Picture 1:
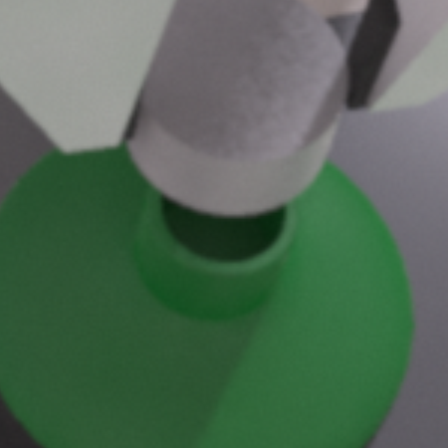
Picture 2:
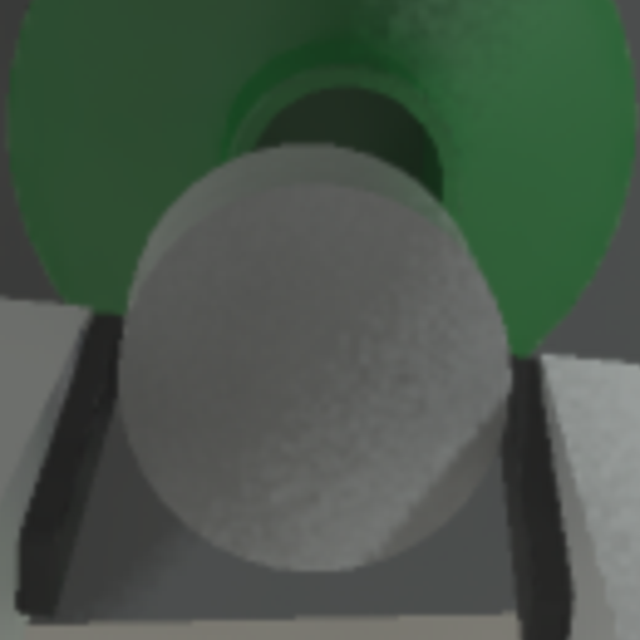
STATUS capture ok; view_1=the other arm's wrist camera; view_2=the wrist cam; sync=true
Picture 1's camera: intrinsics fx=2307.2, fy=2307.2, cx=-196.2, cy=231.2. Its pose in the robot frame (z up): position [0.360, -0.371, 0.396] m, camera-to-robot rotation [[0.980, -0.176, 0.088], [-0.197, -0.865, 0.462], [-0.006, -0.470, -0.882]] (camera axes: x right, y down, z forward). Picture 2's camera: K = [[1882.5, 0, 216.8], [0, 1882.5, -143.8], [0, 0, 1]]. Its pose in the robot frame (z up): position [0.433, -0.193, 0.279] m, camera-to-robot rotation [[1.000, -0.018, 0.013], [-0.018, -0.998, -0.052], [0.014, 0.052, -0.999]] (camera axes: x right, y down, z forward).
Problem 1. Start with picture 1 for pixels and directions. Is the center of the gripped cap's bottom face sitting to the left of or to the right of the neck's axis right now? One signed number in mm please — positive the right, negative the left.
-2.8
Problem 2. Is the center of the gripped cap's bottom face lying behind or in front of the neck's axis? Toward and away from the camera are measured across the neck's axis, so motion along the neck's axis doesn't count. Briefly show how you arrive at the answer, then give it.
Picture 1: leading end at (226,126), neck at (223,207)
Picture 2: leading end at (306,319), neck at (344,184)
Let g be the gap along the axis, d the offset away from picture 1's camera, and s the offset to the right in picture 1
s ≈ -2.8 mm
In picture 1 it looks 9.9 mm out along the axis: 0.5 g + 0.86 d + 0.01 s = 9.9
In picture 2 it looks 8.2 mm out along the axis: 0.24 g - 0.62 d + 0.75 s = 8.2
Solving: g = 29.1 mm, d = -5.4 mm
So: in front
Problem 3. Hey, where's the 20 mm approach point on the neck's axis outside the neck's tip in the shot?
(247,134)
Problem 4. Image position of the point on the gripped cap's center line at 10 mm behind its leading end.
(237,84)
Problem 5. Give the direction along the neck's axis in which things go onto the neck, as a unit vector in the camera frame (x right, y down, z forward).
[0.01, 0.47, 0.88]
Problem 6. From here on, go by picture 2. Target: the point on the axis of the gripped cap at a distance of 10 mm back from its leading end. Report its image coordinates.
(312,362)
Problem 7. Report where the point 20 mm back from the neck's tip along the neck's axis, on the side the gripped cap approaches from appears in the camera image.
(366,241)
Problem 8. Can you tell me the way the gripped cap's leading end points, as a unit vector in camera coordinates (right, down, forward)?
[0.01, -0.05, 1.00]
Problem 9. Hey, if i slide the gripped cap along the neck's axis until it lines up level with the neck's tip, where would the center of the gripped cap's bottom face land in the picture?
(286,221)
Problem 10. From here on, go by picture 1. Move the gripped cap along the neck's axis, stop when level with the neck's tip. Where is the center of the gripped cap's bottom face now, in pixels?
(193,234)
